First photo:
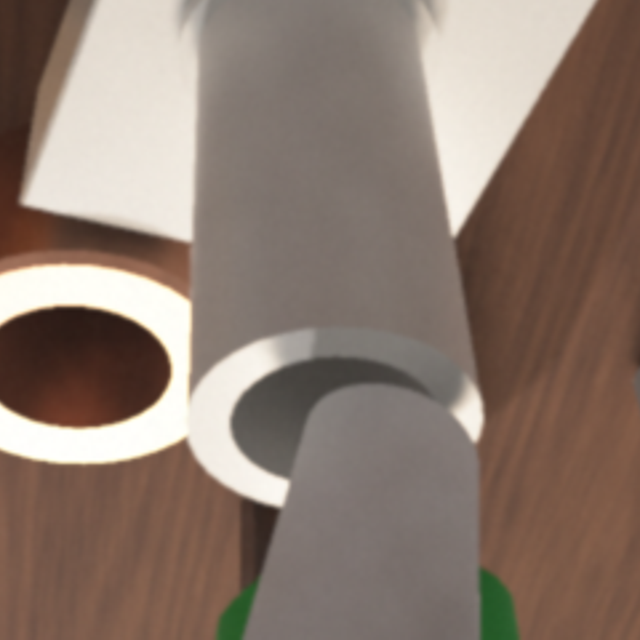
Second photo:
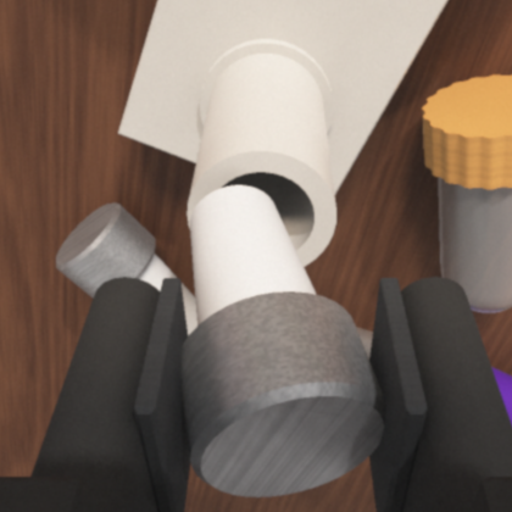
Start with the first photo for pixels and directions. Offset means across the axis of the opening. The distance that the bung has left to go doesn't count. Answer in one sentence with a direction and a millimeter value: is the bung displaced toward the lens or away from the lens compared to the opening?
It is displaced 0.7 mm away from the lens.
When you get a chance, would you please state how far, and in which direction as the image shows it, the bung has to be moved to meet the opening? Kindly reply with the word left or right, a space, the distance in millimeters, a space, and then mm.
left 4.3 mm
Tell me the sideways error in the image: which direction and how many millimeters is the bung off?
Right, 4.3 mm
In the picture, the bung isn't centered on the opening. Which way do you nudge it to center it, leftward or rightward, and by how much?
Leftward, 4.3 mm
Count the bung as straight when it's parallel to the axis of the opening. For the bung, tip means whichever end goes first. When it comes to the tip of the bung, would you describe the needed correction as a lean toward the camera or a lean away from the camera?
Toward
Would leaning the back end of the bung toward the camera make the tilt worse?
Yes
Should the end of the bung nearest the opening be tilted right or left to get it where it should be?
left
